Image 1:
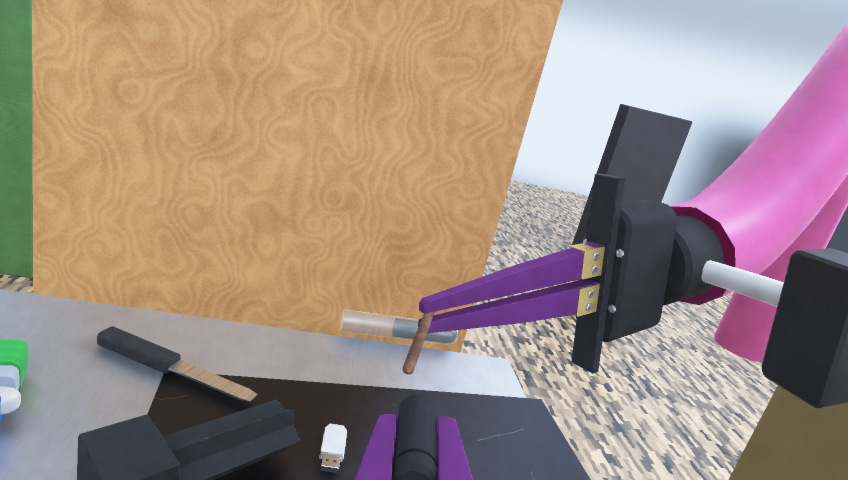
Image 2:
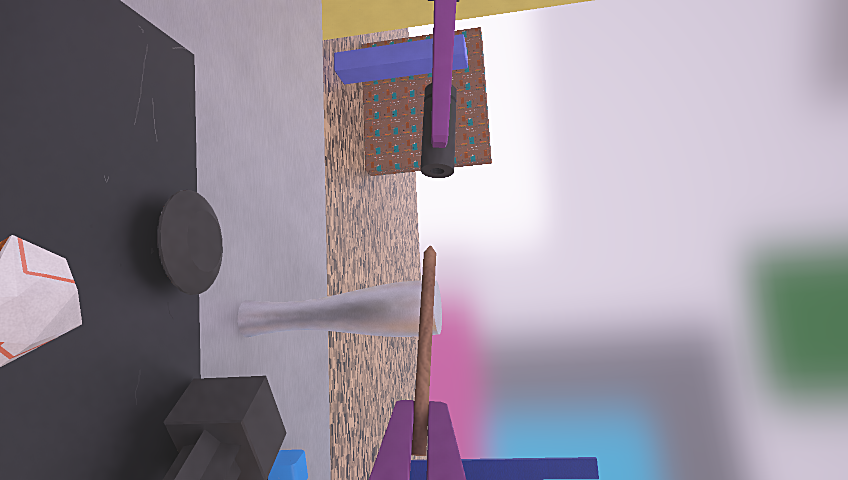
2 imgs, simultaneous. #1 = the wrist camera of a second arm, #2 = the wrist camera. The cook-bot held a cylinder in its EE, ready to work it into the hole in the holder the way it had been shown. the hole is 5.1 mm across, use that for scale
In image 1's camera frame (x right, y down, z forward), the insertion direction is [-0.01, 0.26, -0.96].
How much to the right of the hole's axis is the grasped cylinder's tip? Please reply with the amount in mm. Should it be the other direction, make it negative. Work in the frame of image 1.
-4.5

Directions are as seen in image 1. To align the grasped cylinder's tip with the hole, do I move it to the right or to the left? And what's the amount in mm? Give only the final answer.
Right, 4.5 mm
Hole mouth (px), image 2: (437, 171)
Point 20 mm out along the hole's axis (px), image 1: (418, 379)
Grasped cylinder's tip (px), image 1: (406, 372)

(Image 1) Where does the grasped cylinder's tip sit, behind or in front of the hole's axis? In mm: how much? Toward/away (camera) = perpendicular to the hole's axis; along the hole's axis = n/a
Behind, 1.4 mm

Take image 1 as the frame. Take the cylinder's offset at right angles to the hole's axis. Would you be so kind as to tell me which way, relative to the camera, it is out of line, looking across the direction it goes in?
Away from the camera
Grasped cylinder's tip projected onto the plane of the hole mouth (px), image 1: (403, 414)
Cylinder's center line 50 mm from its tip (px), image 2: (422, 390)

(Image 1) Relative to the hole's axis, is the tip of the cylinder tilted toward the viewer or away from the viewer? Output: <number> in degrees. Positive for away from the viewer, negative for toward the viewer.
-1

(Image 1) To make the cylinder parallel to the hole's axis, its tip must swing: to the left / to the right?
Right
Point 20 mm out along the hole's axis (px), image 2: (435, 223)
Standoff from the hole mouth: 27.0 mm
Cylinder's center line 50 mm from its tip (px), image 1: (426, 320)
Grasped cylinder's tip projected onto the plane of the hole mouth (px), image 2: (433, 176)
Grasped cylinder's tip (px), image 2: (430, 246)
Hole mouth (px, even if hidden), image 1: (417, 411)

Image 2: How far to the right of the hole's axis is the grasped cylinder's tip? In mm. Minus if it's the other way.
-1.4

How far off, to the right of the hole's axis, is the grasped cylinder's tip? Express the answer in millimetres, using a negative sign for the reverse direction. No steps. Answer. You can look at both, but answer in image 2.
-1.4
